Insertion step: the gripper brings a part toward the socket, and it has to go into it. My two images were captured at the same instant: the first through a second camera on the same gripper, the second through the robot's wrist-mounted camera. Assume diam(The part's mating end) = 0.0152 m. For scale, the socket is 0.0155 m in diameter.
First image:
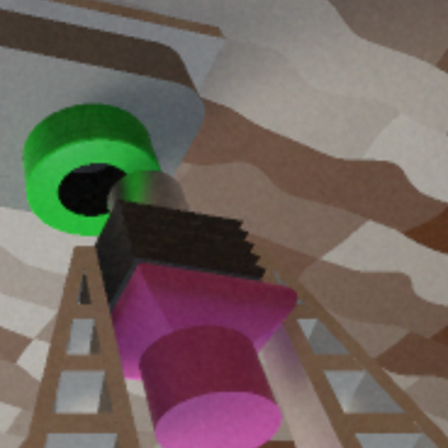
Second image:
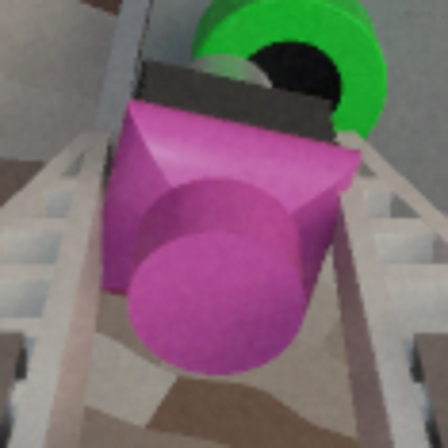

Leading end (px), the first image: [144, 195]
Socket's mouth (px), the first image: [94, 190]
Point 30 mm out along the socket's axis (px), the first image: [123, 320]
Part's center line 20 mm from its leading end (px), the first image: [170, 278]
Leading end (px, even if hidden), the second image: [220, 99]
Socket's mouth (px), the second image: [288, 89]
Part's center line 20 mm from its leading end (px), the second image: [219, 174]
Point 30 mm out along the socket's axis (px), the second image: [303, 205]
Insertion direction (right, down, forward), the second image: [0.02, -0.43, 0.90]
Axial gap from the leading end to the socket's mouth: 2.0 mm
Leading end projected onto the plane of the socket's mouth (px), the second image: [220, 93]
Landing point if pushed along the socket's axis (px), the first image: [141, 188]
